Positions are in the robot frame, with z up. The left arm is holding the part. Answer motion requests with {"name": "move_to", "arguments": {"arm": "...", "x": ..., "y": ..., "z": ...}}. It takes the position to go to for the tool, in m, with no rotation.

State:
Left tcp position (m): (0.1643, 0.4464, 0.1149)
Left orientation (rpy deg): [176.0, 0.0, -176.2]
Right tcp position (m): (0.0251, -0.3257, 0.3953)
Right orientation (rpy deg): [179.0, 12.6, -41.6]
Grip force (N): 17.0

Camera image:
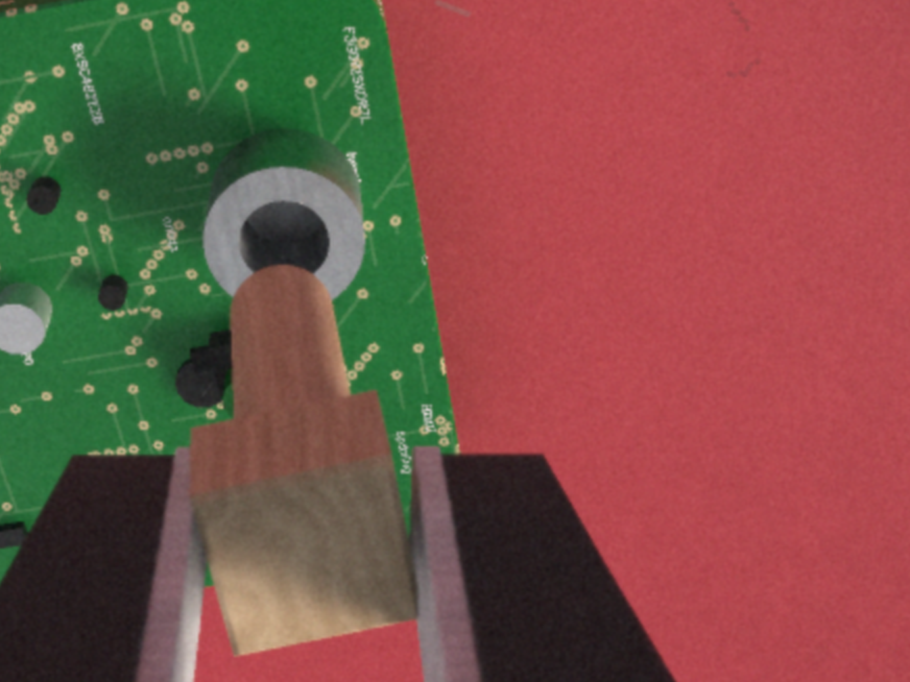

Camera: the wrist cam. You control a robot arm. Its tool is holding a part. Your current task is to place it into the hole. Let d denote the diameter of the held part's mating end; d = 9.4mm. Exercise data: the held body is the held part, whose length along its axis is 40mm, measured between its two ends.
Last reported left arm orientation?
[176.0, 0.0, -176.2]

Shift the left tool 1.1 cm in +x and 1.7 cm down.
{"name": "move_to", "arguments": {"arm": "left", "x": 0.1753, "y": 0.4464, "z": 0.0979}}
